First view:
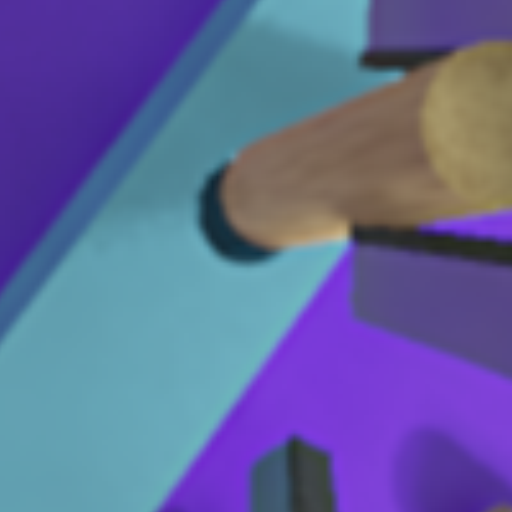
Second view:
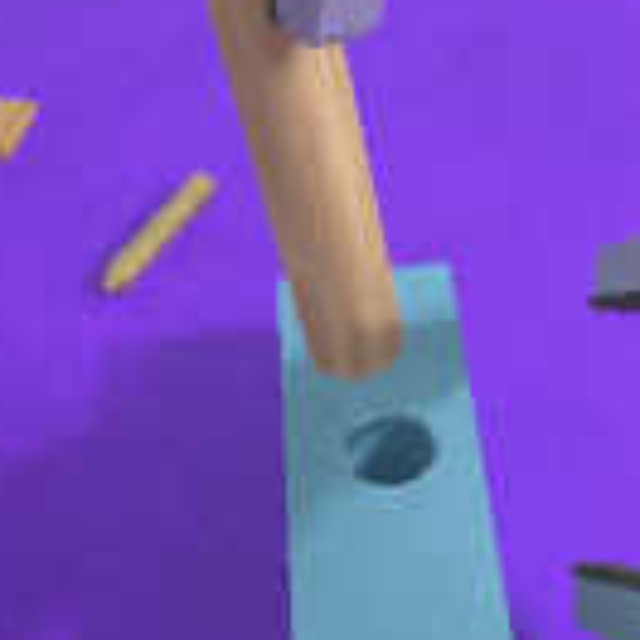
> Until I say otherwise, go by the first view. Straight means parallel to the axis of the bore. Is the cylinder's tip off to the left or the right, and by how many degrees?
The right, 5°

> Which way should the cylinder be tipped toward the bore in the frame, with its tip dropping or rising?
rising

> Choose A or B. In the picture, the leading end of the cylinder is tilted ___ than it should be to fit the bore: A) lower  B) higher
A

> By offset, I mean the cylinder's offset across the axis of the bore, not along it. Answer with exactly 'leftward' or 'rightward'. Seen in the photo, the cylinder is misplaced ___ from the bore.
leftward

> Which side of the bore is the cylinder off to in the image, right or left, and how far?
Left, 2 mm

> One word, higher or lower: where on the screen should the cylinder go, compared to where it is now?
lower
